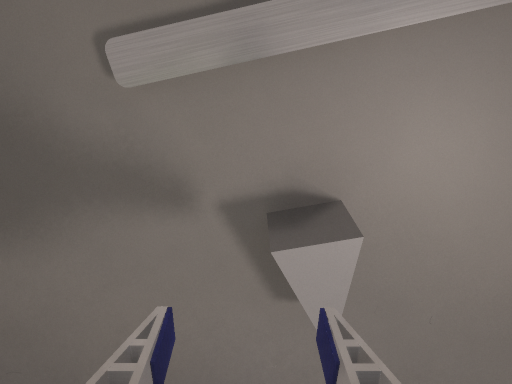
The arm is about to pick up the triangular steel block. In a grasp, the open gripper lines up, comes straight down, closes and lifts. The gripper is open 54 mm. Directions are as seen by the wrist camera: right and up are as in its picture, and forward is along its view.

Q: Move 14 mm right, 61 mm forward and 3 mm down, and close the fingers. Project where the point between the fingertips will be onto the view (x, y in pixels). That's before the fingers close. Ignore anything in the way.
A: [274, 284]

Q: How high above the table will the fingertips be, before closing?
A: 26 mm

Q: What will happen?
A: A finger hits the triangular steel block on the way in.
